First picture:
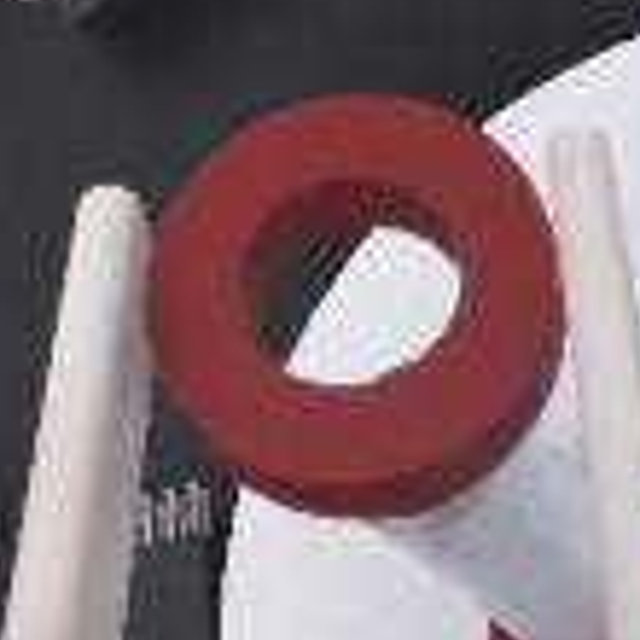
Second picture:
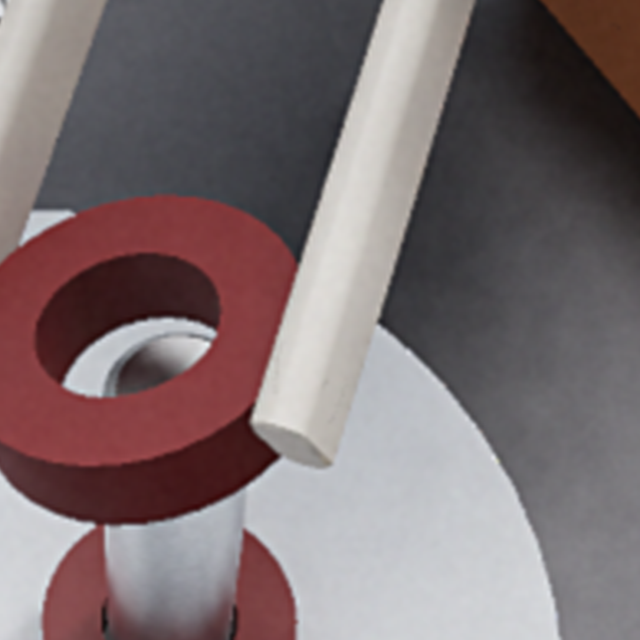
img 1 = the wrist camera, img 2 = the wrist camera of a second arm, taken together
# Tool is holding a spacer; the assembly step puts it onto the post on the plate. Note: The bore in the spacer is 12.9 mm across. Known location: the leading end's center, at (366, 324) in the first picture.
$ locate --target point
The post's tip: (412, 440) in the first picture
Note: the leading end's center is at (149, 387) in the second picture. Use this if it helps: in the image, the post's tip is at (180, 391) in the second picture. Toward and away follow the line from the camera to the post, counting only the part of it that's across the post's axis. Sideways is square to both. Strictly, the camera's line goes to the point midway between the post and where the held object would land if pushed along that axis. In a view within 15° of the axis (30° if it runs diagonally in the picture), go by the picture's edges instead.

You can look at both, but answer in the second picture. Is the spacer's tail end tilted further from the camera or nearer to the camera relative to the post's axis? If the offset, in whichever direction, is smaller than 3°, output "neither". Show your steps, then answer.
Leading end at (149, 387)
10 mm back along its center line: (115, 292)
If it were straight, that would be at (151, 309)
The difference has a component of 20.3 px further from the camera
At about 12.69 px/mm, that's 20.3 / 12.69 = 1.6 mm
Its tail end leans asin(1.6 / 10) = 9° that way, so its leading end points nearer to the camera
=> Further
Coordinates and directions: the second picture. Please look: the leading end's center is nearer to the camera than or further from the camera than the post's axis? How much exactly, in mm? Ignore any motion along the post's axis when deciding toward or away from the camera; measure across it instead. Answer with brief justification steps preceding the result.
The second picture: leading end at (149, 387), post at (180, 391)
The first picture: leading end at (366, 324), post at (412, 440)
Let g be the gap along the axis, d the offset away from the second picture's camera, and s the offset to the right in the second picture
s ≈ -2.2 mm
In the second picture it looks 0.2 mm out along the axis: 0.51 g + 0.86 d + 0.01 s = 0.2
In the first picture it looks 6.5 mm out along the axis: 0.53 g - 0.8 d + 0.28 s = 6.5
Solving: g = 7.3 mm, d = -4.1 mm
=> Nearer, 4.1 mm
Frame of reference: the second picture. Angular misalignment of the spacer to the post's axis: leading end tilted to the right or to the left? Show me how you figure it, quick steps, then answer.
Leading end at (149, 387)
10 mm back along its center line: (115, 292)
If it were straight, that would be at (151, 309)
The difference has a component of 36.9 px to the left
At about 15.28 px/mm, that's 36.9 / 15.28 = 2.4 mm
Its tail end leans asin(2.4 / 10) = 14° that way, so its leading end points to the right
=> Right
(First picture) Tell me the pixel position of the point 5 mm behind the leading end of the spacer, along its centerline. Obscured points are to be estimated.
(353, 291)
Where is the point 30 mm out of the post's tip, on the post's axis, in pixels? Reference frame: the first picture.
(169, 231)
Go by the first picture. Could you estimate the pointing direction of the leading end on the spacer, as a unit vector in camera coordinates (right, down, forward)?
[0.16, 0.54, 0.83]
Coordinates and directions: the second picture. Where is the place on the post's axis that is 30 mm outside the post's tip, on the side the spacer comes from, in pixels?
(193, 142)
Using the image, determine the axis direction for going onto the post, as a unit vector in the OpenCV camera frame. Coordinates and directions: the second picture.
[-0.04, 0.37, 0.93]
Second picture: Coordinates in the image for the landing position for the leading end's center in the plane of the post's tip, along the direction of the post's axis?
(148, 438)
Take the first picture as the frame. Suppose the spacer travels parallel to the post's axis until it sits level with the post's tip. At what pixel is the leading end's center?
(415, 370)
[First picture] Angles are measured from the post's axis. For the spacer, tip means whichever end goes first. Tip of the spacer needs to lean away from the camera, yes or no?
No
